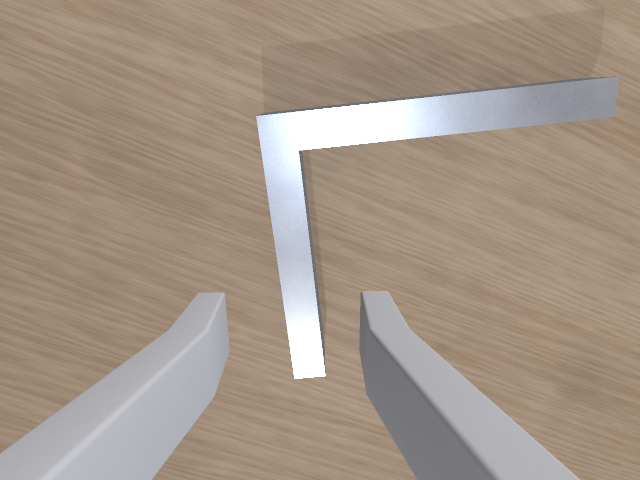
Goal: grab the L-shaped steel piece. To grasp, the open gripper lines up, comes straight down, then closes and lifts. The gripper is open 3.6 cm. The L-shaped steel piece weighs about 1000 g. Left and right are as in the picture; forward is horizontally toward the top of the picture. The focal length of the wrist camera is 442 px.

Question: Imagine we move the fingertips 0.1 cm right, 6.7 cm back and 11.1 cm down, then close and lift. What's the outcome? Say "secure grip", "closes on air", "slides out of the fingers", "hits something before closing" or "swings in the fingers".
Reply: swings in the fingers
